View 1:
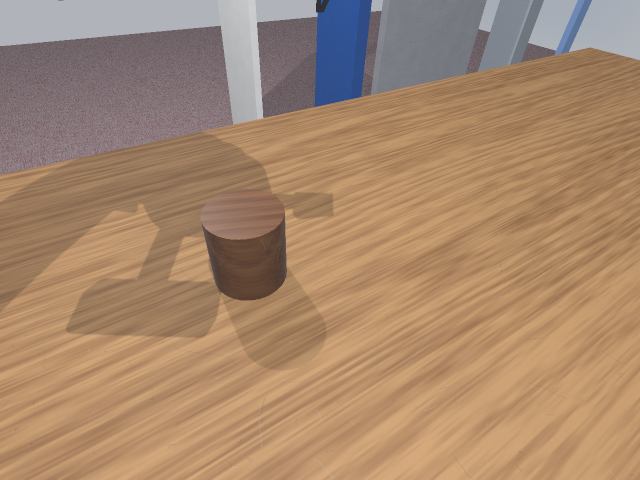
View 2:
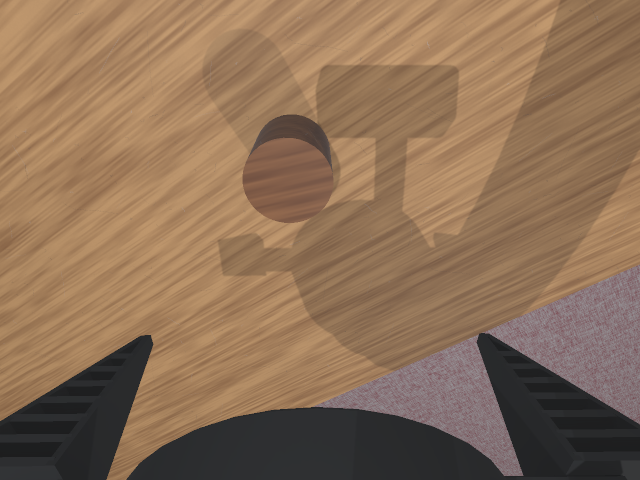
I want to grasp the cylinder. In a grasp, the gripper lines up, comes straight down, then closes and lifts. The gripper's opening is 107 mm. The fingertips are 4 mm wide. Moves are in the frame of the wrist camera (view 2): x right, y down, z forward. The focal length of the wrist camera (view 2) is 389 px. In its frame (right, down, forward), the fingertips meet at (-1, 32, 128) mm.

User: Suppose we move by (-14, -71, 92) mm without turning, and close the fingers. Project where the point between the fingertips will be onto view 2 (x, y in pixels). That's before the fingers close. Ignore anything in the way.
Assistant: (292, 171)

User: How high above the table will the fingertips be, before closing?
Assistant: 36 mm

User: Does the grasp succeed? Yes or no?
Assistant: Yes

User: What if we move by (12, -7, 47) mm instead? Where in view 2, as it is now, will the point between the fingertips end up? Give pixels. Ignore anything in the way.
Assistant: (344, 296)

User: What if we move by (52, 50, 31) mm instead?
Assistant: (443, 440)

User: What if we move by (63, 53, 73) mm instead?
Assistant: (439, 406)
